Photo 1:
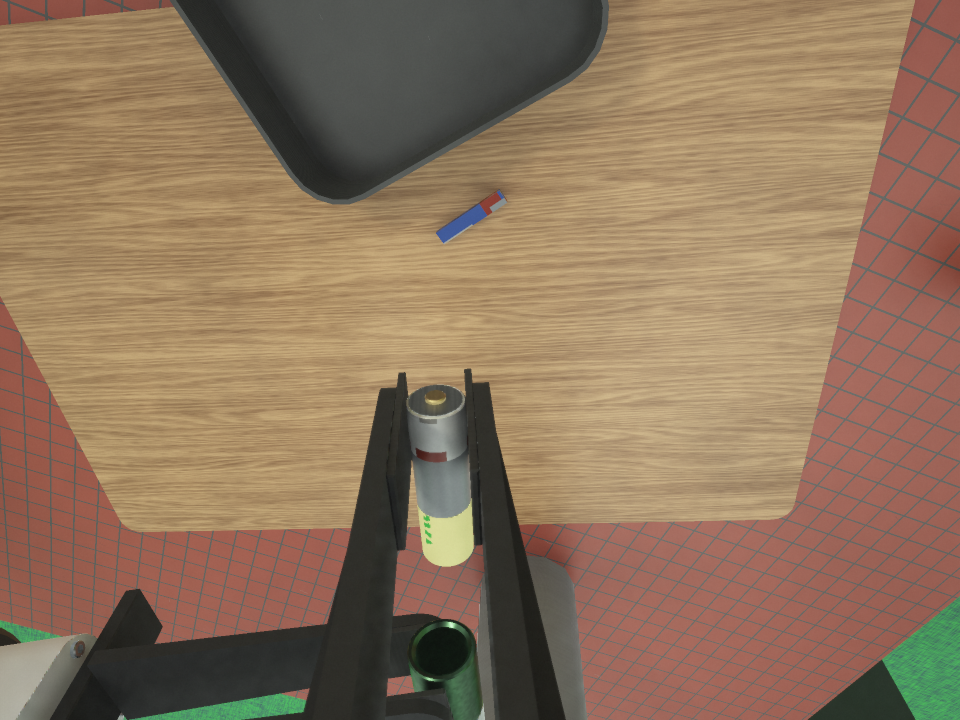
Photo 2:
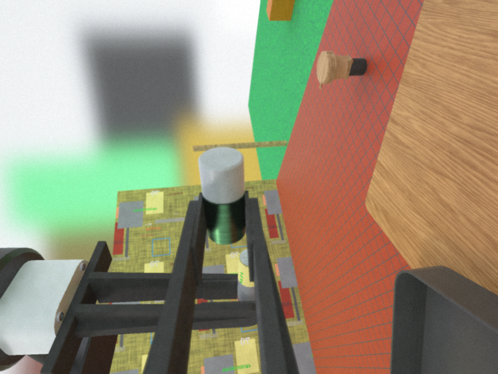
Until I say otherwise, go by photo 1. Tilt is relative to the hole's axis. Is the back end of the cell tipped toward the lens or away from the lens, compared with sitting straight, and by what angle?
Toward the lens, 3°
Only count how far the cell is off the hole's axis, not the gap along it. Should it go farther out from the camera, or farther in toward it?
Farther in toward the camera, 11.8 mm.
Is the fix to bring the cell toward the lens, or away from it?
Toward the lens, 11.8 mm.
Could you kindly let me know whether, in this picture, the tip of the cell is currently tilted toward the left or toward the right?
The tip is tilted toward the left.
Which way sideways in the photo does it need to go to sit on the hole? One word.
left
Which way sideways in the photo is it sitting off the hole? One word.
right
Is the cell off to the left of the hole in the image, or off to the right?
It's off to the right.
